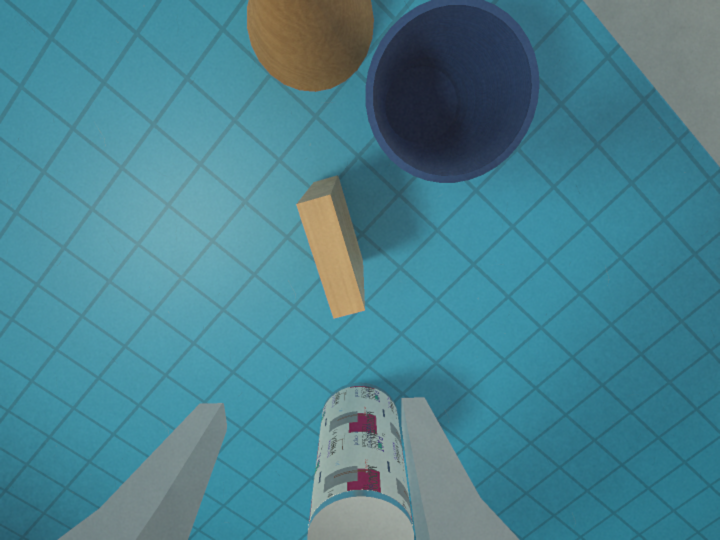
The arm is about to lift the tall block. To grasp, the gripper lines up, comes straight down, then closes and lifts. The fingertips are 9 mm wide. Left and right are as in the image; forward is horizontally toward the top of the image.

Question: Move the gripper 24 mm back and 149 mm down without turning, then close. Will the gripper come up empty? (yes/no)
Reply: no

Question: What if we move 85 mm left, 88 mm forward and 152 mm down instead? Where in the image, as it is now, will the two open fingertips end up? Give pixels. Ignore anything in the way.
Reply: [134, 104] and [224, 102]

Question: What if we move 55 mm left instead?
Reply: [28, 415] and [203, 410]

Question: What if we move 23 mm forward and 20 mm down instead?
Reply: [237, 309] and [397, 304]

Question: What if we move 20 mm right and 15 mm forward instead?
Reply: [293, 367] and [476, 362]

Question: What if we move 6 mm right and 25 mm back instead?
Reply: [255, 486] and [420, 481]

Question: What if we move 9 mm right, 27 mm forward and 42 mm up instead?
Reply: [191, 435] and [480, 427]

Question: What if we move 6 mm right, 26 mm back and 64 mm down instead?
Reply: [286, 373] and [398, 370]

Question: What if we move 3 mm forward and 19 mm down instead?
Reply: [241, 371] and [395, 366]
